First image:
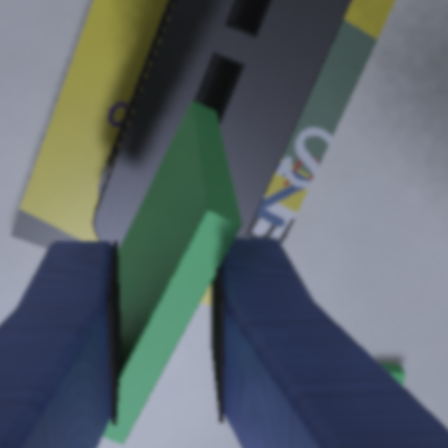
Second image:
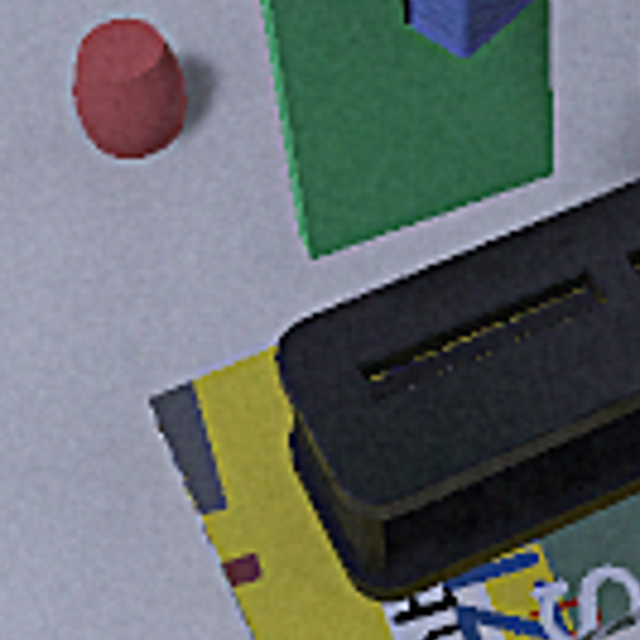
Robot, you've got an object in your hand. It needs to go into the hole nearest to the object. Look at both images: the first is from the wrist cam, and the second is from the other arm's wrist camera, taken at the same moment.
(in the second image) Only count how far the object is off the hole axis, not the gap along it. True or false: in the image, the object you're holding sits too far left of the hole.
True
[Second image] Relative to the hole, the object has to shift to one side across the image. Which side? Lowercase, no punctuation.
right
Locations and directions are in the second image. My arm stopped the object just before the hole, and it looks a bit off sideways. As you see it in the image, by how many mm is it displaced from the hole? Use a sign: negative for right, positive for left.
+7.2 mm
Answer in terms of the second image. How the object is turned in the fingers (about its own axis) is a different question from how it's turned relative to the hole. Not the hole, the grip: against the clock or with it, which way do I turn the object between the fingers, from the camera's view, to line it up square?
against
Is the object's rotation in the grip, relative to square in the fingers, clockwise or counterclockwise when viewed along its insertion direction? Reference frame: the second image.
Clockwise
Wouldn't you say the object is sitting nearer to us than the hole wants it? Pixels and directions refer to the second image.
No
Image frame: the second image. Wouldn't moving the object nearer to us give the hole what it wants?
Yes
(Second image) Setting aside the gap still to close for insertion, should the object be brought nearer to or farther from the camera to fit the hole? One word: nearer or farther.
nearer
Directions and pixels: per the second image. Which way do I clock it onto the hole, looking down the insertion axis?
Counterclockwise
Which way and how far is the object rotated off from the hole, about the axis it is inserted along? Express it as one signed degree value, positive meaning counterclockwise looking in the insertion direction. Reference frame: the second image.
-4°
